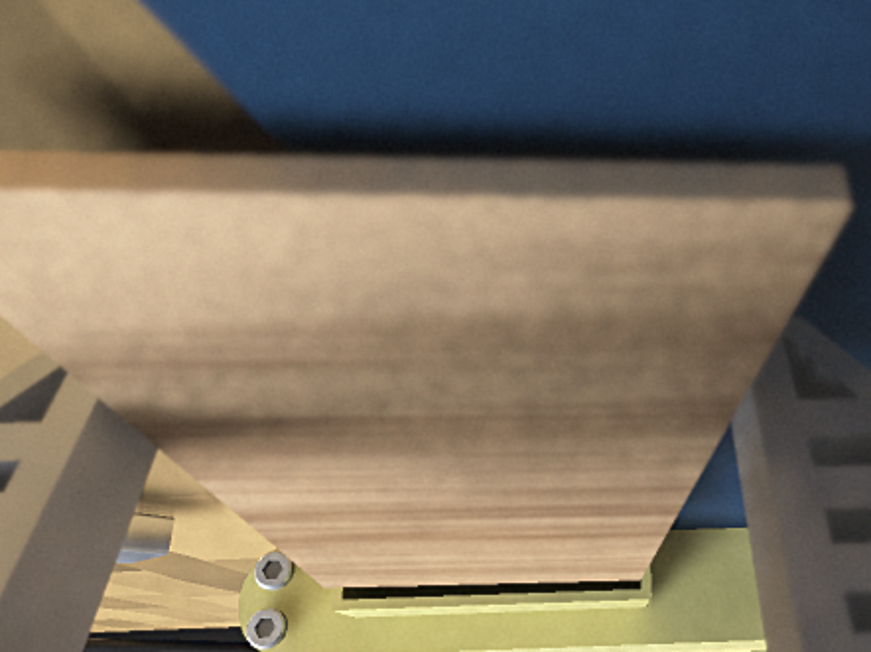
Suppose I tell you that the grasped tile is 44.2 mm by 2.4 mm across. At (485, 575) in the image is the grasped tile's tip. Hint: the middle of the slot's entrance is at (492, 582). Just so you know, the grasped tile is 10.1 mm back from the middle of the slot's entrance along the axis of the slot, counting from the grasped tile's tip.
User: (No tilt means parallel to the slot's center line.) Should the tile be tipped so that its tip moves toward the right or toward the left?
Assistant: Its tip should move toward the right.

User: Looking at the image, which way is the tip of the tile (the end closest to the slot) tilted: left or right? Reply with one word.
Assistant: left

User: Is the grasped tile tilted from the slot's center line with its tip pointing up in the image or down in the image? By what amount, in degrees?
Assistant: 3.7° down

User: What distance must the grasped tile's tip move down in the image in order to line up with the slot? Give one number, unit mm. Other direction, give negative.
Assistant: -0.2

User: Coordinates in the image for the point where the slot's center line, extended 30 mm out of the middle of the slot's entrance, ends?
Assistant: (465, 553)

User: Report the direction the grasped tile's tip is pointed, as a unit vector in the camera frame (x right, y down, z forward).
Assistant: [-0.08, 0.49, 0.87]

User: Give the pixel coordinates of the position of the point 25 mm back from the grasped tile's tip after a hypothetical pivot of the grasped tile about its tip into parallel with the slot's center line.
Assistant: (459, 548)

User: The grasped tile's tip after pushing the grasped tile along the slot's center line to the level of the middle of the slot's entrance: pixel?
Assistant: (493, 583)
